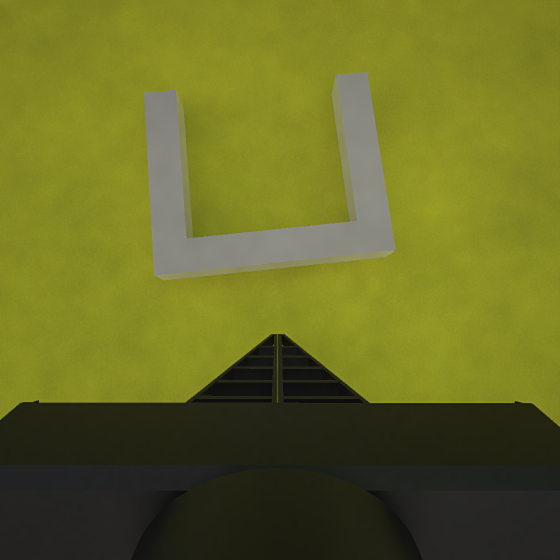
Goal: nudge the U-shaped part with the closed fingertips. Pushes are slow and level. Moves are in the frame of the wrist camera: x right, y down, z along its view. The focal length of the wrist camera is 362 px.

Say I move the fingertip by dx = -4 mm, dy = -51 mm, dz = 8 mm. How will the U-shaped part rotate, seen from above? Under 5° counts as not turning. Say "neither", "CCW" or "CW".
neither
